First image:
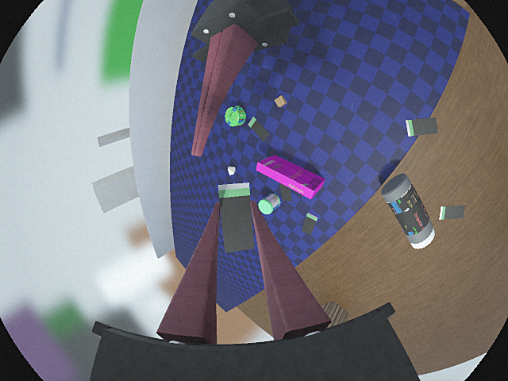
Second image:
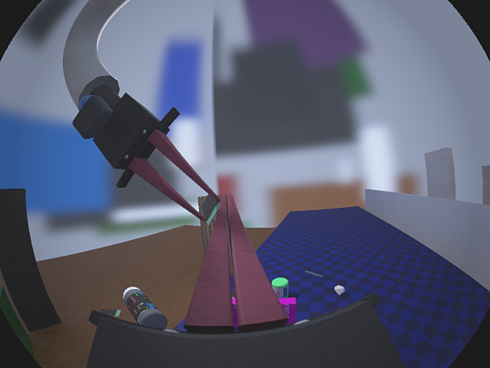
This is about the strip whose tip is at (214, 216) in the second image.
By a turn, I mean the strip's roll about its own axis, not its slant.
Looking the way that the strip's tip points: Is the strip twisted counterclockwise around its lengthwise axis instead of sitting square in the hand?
no

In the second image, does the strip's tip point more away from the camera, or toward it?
toward

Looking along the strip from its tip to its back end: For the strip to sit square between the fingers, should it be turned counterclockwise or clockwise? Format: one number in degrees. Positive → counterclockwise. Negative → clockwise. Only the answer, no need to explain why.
-10
